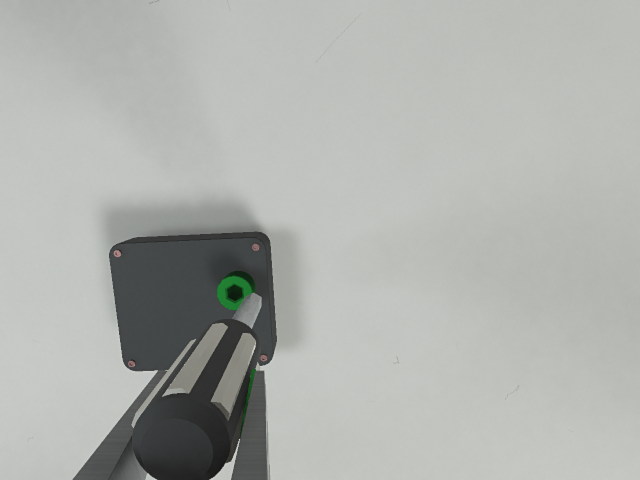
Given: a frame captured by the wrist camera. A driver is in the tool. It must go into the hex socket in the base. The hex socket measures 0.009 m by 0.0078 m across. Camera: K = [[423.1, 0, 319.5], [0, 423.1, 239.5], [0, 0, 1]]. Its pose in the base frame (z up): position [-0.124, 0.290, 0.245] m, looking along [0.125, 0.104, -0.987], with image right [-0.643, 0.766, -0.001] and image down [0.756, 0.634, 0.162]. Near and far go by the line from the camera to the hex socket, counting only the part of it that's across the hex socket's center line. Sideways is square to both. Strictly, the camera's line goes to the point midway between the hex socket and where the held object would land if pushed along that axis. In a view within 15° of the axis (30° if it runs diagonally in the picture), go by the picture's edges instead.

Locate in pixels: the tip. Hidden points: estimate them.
(253, 301)
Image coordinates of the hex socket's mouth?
(234, 293)
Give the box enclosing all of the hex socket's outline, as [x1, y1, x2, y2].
[226, 285, 242, 301]
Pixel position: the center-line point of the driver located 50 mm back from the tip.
(230, 345)
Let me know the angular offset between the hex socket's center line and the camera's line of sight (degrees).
20°
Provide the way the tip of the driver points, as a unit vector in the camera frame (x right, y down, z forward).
[0.00, -0.16, 0.99]
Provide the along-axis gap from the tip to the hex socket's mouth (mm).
27 mm
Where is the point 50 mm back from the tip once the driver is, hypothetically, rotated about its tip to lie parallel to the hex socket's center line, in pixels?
(230, 345)
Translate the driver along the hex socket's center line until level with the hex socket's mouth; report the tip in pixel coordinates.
(261, 285)
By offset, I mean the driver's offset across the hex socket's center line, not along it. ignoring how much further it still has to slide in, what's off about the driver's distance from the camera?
it's too close
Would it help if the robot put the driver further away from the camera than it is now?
Yes
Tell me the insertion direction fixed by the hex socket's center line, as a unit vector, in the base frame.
[0.00, 0.00, -1.00]
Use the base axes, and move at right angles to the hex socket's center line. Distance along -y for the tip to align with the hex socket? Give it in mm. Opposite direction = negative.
8
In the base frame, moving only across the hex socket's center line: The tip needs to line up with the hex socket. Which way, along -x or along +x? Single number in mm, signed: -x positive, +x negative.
-12
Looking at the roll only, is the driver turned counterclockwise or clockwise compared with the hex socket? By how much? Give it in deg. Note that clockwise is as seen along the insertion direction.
clockwise, 3°
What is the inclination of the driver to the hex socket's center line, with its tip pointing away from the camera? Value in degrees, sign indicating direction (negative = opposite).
0
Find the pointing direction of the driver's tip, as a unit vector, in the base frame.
[0.00, 0.00, -1.00]
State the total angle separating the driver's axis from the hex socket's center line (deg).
0°
